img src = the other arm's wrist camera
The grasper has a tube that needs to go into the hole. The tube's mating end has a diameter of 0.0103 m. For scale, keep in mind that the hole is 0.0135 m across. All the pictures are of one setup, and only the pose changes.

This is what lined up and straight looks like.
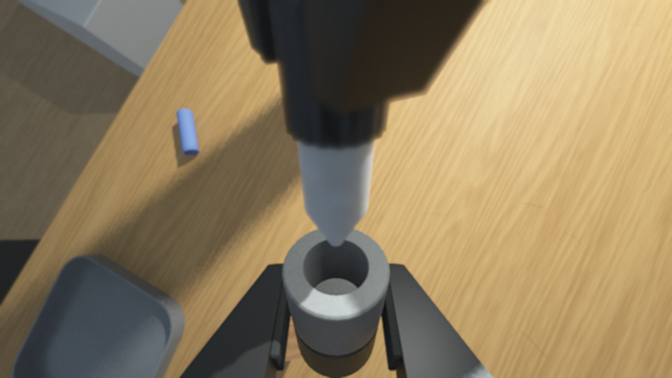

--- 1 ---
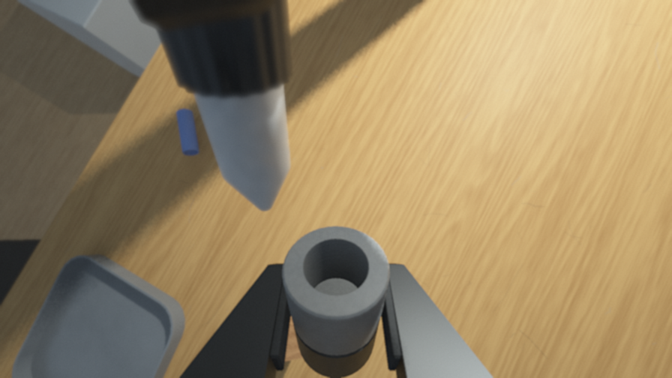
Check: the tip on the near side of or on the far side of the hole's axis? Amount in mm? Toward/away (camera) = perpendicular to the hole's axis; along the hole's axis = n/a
5 mm to the far side

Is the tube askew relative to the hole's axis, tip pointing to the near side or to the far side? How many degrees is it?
6 degrees to the far side

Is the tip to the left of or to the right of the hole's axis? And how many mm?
12 mm left

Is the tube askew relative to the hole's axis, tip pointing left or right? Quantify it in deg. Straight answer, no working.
2 degrees left
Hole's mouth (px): [336, 264]

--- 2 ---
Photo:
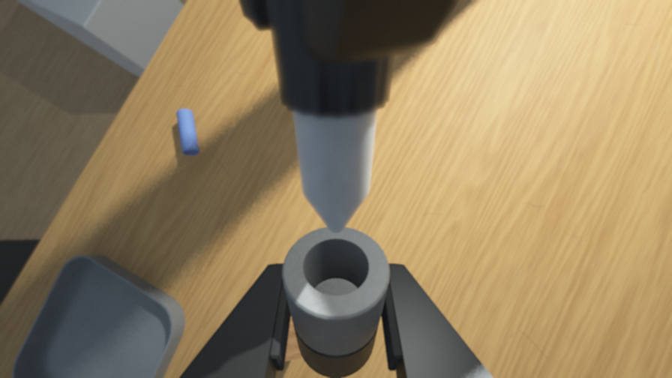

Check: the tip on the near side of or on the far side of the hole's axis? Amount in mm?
0 mm

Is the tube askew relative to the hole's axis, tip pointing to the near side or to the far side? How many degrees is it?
0 degrees

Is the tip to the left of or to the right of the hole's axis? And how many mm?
0 mm

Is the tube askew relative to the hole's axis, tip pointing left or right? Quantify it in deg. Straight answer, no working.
0 degrees
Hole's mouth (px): [336, 264]

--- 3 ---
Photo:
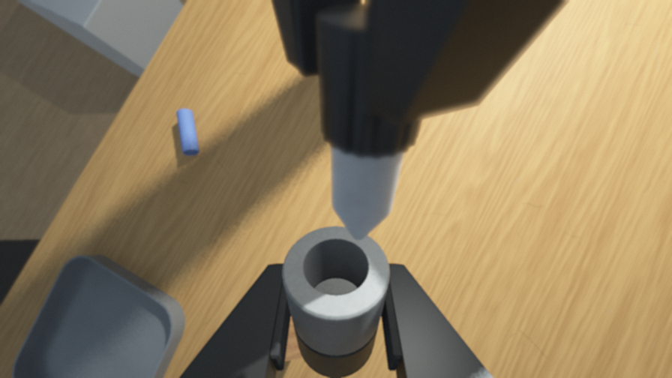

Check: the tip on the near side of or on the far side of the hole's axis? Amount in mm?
3 mm to the far side

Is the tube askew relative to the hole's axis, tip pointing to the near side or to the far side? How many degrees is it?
4 degrees to the far side

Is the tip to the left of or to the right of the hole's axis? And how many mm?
4 mm right

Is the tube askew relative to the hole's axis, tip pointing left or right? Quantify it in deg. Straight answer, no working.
0 degrees
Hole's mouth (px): [336, 264]

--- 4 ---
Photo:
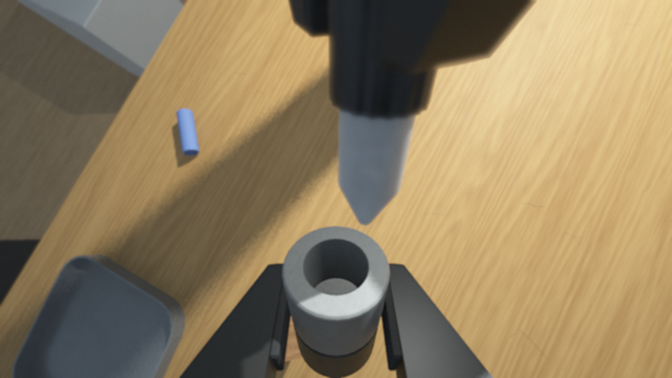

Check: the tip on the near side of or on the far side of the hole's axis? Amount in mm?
3 mm to the far side

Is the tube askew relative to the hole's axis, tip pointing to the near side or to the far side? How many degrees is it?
1 degree to the far side

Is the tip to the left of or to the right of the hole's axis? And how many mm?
5 mm right

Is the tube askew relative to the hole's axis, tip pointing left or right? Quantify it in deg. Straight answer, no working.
1 degree left
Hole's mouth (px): [336, 264]

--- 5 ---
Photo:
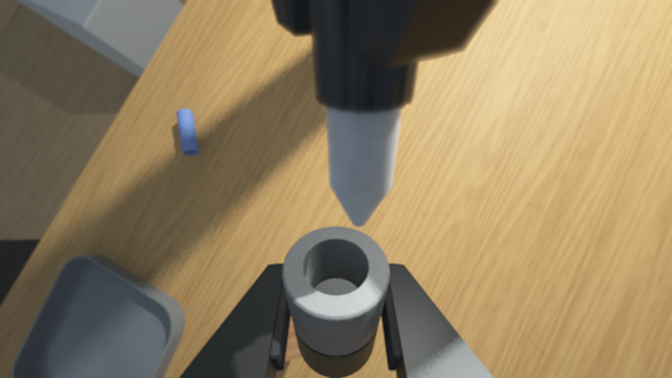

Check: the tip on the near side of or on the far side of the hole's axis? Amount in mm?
3 mm to the far side

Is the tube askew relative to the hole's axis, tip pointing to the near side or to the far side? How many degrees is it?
3 degrees to the near side

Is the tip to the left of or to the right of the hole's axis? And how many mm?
4 mm right

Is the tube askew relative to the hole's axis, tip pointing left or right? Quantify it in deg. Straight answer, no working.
1 degree right
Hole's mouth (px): [336, 264]

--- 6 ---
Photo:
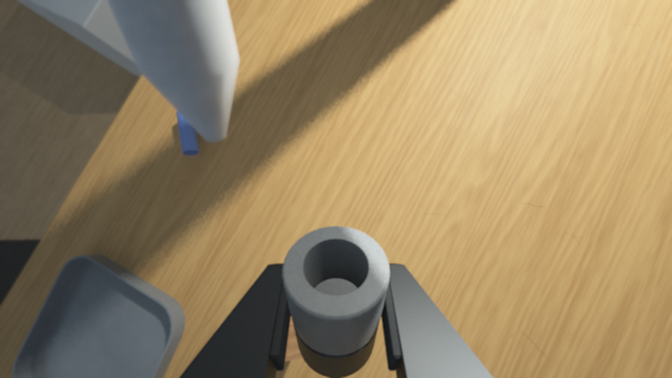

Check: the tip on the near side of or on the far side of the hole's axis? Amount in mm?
4 mm to the far side

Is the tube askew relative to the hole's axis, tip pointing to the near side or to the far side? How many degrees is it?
0 degrees

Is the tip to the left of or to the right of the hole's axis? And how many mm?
16 mm left

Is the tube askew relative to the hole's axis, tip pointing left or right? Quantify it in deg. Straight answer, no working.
0 degrees
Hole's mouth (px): [336, 264]
